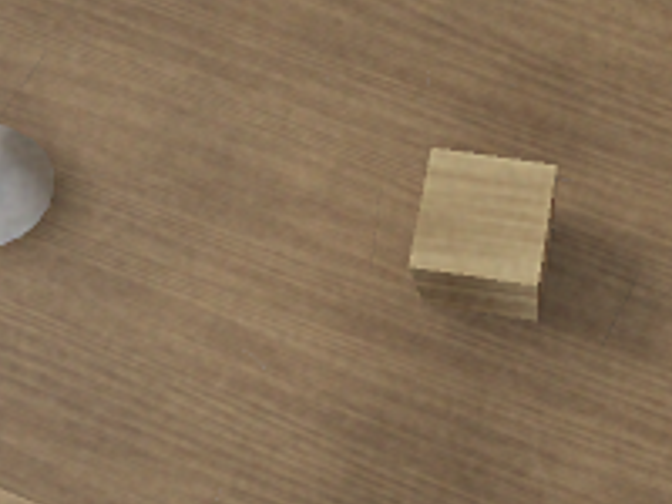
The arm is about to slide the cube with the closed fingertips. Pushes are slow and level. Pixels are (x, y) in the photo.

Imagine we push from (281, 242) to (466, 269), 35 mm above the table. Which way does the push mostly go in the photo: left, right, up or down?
right

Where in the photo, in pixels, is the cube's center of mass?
(487, 238)

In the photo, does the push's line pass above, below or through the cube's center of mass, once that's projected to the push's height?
Below it

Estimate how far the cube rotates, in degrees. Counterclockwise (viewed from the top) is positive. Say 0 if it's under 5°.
35
